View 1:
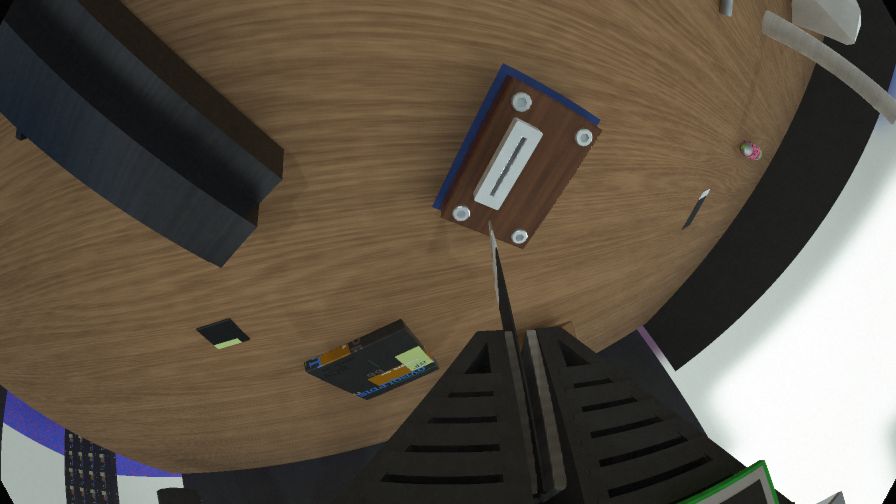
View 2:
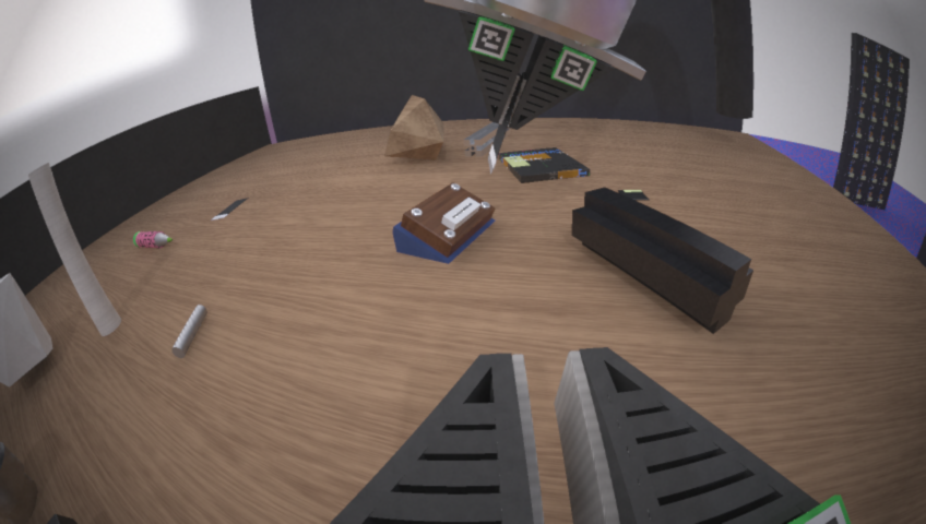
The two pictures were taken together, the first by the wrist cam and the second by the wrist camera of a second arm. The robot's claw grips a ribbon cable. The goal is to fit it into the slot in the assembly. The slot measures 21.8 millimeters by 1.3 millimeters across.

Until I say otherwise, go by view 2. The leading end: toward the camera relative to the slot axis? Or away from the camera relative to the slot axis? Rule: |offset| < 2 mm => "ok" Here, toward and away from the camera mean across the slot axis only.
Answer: Away
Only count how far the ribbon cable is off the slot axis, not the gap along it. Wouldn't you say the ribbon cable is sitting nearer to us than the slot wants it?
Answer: No
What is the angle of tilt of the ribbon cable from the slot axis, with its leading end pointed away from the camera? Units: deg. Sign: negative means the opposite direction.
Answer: -2
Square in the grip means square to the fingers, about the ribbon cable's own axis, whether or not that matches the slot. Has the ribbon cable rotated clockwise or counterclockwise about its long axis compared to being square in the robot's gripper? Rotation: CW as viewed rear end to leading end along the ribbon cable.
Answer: Counterclockwise
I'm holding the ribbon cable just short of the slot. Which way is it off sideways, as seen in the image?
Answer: Right.
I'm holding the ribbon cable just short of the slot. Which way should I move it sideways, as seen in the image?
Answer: Left.
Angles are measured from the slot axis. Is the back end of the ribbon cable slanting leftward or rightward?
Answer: It slants leftward.
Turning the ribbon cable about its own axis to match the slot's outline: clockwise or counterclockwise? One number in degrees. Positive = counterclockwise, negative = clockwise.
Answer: -33
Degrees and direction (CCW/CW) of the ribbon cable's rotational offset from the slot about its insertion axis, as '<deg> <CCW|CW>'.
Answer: 33 CCW
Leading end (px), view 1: (492, 254)
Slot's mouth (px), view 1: (507, 167)
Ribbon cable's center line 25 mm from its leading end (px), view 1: (509, 334)
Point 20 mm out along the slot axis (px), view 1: (519, 197)
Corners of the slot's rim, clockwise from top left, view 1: (522, 136), (526, 138), (493, 196), (489, 195)
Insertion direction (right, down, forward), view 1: [0.02, -0.61, 0.79]
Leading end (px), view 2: (489, 166)
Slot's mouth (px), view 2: (462, 209)
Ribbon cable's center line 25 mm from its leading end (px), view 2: (502, 127)
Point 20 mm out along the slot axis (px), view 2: (473, 182)
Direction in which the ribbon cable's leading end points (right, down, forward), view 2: [-0.24, 0.72, 0.65]
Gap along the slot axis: 27 mm
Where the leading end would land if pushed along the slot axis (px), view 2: (475, 201)
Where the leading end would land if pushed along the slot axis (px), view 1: (484, 204)
